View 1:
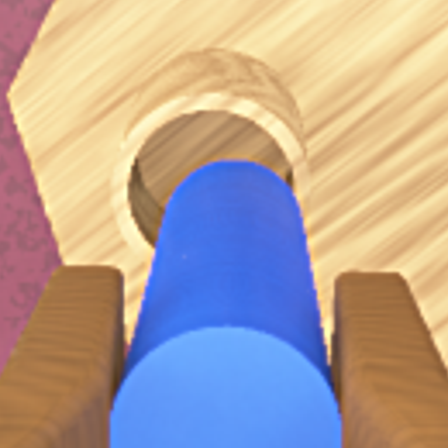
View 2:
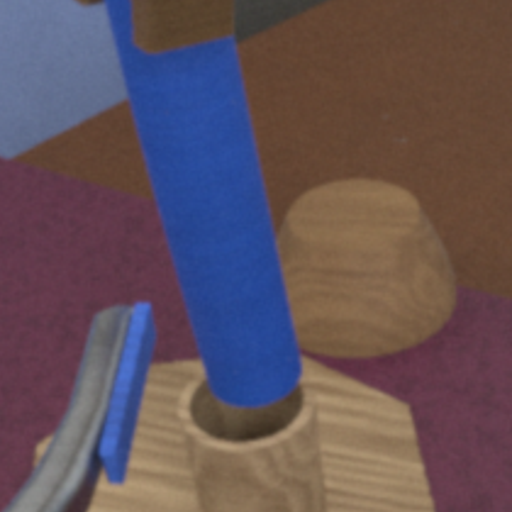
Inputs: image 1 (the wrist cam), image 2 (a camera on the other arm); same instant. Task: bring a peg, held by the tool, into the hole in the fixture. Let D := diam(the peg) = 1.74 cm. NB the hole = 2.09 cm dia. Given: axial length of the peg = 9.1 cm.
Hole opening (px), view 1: (211, 192)
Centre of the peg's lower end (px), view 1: (233, 229)
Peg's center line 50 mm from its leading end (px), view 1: (229, 318)
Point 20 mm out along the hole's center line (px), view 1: (208, 234)
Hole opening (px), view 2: (246, 402)
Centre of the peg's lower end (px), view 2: (255, 373)
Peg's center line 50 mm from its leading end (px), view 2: (197, 139)
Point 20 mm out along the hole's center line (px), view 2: (232, 314)
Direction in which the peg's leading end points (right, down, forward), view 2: [0.11, 0.82, 0.56]
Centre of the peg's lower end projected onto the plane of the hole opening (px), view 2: (256, 384)
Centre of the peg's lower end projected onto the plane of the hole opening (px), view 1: (233, 223)

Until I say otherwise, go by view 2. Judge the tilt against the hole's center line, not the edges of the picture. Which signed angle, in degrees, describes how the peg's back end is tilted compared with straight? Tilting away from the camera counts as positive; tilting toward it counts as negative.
-2.3°

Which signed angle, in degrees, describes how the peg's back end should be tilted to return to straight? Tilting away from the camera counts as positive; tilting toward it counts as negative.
+2.3°

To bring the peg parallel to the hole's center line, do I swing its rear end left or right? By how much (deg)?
Right, 4.6 degrees

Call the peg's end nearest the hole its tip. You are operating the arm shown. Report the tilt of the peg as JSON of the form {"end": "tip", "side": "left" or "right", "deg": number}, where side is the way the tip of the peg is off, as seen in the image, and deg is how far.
{"end": "tip", "side": "right", "deg": 4.6}

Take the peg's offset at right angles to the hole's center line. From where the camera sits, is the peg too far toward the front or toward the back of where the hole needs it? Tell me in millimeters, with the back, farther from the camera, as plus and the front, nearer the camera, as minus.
+4.2 mm

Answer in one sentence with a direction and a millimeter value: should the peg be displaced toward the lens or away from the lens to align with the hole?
It should be displaced 4.2 mm toward the lens.

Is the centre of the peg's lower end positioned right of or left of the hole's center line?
Right

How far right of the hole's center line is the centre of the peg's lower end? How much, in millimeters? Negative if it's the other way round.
2.4
